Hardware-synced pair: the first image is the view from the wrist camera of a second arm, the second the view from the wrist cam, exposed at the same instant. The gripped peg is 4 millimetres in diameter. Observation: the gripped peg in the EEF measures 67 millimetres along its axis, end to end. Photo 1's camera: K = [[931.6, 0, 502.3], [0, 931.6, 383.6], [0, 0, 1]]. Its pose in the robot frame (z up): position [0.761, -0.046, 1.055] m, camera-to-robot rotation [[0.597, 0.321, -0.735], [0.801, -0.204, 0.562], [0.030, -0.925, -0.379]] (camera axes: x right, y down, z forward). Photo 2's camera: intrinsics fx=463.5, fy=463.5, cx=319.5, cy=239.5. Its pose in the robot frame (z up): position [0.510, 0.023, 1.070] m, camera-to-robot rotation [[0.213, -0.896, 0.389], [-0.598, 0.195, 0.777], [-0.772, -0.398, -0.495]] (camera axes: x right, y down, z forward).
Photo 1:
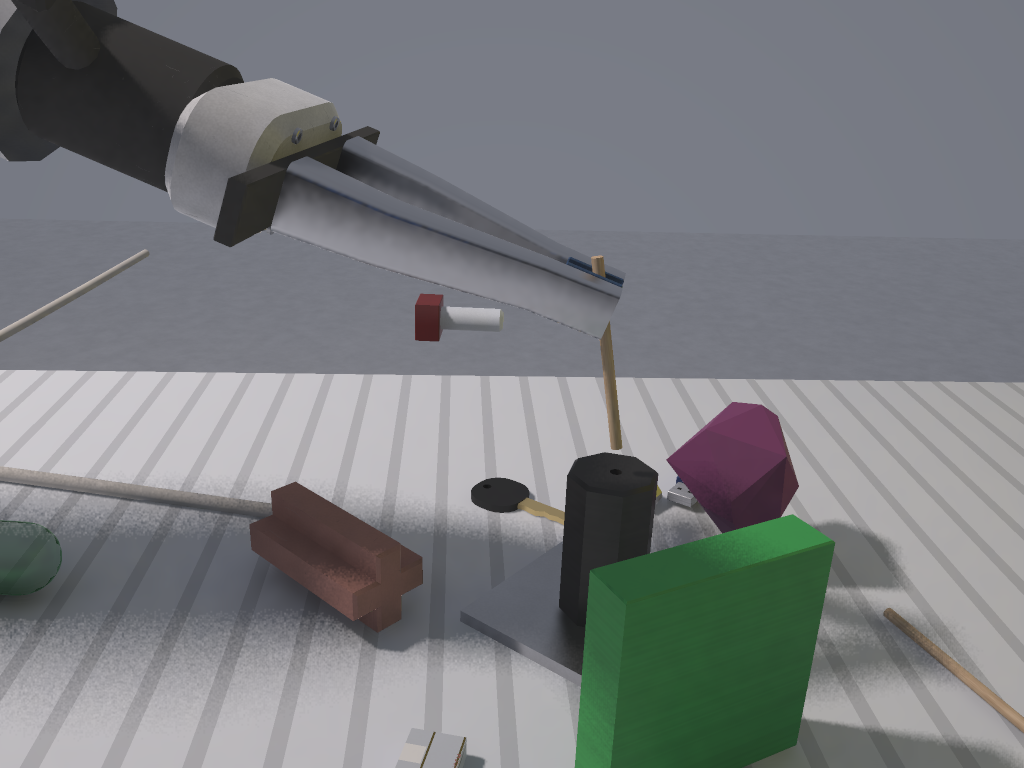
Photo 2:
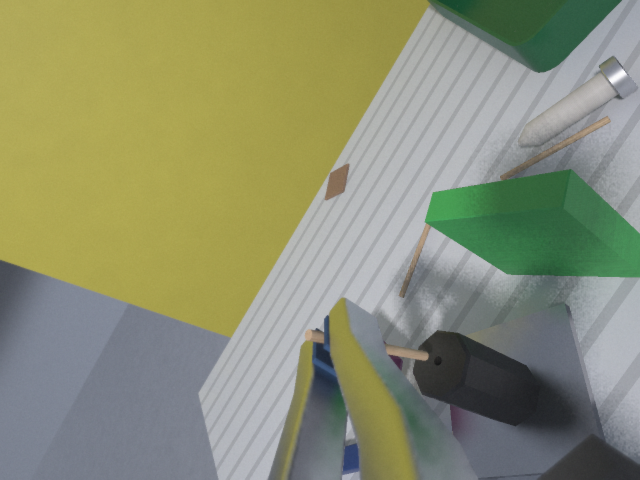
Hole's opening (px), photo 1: [615, 471]
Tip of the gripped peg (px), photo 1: [616, 447]
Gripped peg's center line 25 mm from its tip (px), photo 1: [609, 379]
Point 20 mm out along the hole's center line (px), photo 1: [620, 420]
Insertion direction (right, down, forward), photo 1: [-0.03, 0.92, 0.38]
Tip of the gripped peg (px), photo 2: [424, 355]
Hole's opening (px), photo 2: [437, 360]
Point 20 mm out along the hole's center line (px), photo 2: [407, 348]
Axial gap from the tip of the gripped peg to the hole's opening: 9.4 mm
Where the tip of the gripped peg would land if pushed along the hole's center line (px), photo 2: [438, 361]
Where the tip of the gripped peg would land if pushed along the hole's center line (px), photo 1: [614, 471]
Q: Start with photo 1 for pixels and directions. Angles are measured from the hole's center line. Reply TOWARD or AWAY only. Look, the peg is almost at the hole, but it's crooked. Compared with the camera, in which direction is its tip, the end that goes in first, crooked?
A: TOWARD
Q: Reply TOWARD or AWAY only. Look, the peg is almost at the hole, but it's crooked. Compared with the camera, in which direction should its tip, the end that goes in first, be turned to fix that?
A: AWAY
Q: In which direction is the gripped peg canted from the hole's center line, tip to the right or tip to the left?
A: Right
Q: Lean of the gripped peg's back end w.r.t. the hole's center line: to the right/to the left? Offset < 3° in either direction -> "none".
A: Left
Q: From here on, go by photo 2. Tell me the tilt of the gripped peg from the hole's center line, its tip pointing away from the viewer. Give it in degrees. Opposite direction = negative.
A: +7.2
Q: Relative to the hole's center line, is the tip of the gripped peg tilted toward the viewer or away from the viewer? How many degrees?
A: 7.2° away
